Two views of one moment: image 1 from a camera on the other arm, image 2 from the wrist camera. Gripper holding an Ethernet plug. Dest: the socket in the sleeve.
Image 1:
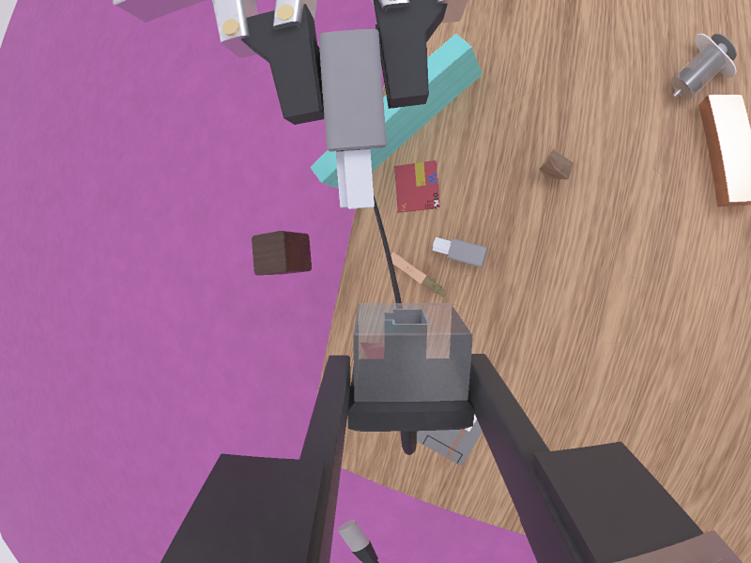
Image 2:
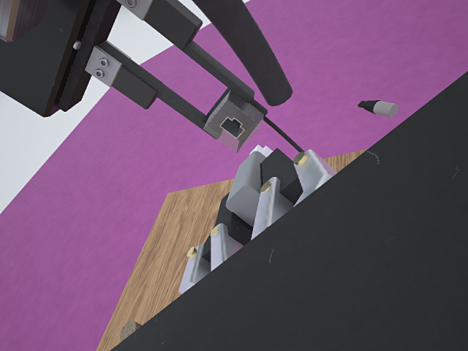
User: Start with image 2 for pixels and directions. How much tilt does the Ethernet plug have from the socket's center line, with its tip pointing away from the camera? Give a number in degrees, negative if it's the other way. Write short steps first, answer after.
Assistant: Tip at (262, 155)
30 mm back along its center line: (255, 186)
If it were straight, that would be at (258, 193)
The difference has a component of 5.7 px closer to the camera
At about 1.73 px/mm, that's 5.7 / 1.73 = 3.3 mm
Its rear end leans asin(3.3 / 30) = 6° that way, so its tip points farther from the camera
So: +6
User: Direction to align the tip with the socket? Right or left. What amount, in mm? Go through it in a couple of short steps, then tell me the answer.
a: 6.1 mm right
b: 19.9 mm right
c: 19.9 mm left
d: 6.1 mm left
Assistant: Tip at (262, 155), socket at (232, 128)
Gap along the axis ≈ 25.8 mm
Pushed straight in, it lands at (265, 131)
Its miss has a component of 33.2 px right
Scale that way ≈ 1.67 px/mm
Offset = 33.2 / 1.67 = 19.9 mm
So: c
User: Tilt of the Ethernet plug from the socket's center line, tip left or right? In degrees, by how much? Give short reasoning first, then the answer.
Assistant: Tip at (262, 155)
30 mm back along its center line: (255, 186)
If it were straight, that would be at (258, 193)
The difference has a component of 4.2 px left
At about 2.29 px/mm, that's 4.2 / 2.29 = 1.8 mm
Its rear end leans asin(1.8 / 30) = 3° that way, so its tip points right
So: Right, 3°
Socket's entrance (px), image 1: (409, 316)
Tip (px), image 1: (361, 205)
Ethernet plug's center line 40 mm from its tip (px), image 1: (350, 56)
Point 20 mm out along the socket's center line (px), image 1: (410, 232)
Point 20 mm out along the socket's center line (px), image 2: (226, 145)
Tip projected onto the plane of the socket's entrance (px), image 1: (361, 300)
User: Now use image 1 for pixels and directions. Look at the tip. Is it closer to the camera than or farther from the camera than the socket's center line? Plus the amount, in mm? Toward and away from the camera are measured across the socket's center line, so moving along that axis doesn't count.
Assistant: Farther, 15.9 mm
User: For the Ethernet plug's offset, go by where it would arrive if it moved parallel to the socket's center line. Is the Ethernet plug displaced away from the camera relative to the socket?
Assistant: Yes
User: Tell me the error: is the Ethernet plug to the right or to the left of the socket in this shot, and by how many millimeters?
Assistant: To the left, 12.1 millimeters
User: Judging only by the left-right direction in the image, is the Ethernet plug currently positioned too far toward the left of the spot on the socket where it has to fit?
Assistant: Yes
